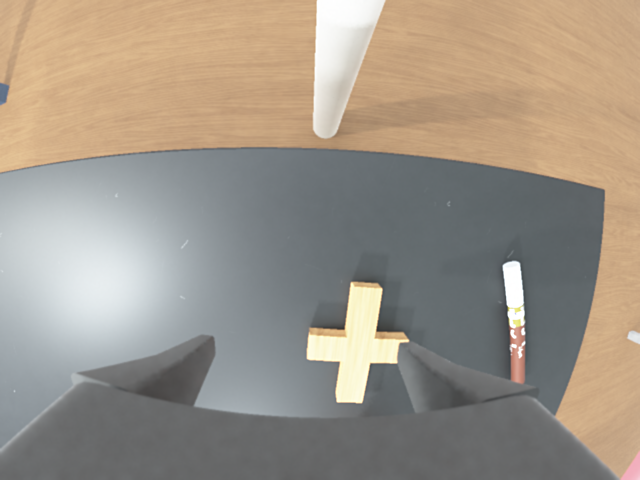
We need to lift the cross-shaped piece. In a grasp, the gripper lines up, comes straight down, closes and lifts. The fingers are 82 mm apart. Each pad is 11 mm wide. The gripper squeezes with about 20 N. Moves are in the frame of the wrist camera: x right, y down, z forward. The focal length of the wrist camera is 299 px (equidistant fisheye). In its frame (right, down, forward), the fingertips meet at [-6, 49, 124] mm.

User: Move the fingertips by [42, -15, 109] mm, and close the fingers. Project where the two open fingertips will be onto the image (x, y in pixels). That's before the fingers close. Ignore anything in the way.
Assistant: [313, 280] and [413, 282]

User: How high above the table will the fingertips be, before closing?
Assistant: 8 mm

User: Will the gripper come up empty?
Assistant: No.

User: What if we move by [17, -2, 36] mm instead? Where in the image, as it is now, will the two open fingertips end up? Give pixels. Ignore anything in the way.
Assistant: [265, 321] and [410, 323]

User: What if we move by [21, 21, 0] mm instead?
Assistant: [262, 389] and [435, 386]

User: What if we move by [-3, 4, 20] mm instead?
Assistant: [222, 339] and [381, 345]

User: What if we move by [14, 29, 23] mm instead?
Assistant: [258, 382] and [407, 382]
